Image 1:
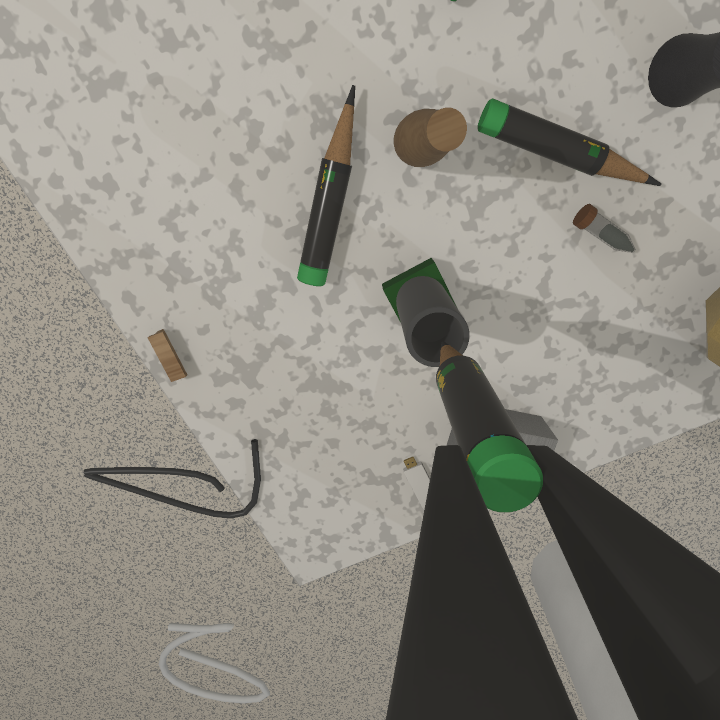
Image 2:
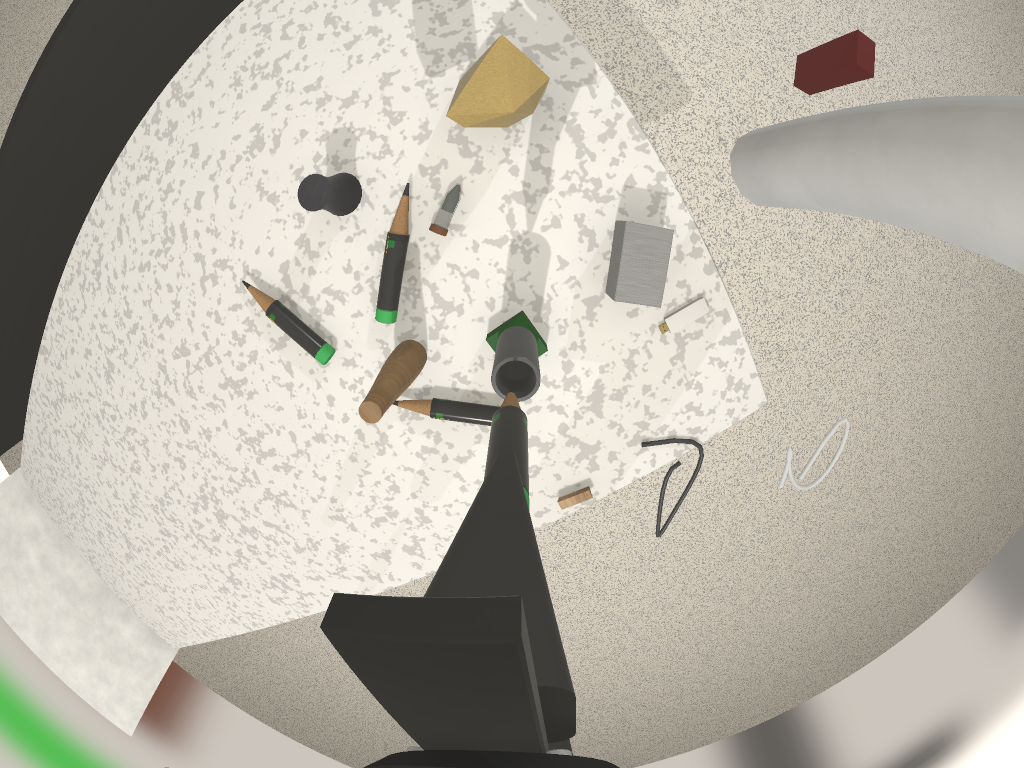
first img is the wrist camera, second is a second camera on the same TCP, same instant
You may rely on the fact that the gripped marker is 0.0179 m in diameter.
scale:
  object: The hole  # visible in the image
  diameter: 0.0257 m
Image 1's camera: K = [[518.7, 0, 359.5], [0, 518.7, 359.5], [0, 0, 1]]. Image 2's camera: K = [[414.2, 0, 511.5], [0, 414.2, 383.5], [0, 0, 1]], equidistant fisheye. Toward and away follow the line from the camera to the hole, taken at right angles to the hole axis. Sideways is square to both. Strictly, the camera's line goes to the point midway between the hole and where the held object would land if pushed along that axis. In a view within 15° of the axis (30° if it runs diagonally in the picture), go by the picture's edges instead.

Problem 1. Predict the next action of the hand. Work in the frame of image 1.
It's lined up and straight, so push it straight in.
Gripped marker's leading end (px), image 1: (443, 343)
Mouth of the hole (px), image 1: (437, 337)
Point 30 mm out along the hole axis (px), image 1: (447, 359)
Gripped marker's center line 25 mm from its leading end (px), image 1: (452, 362)
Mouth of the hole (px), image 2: (515, 379)
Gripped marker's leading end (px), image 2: (511, 389)
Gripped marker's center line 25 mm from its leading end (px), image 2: (510, 408)
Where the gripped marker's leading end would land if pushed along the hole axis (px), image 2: (512, 379)
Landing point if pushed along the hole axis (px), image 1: (438, 333)
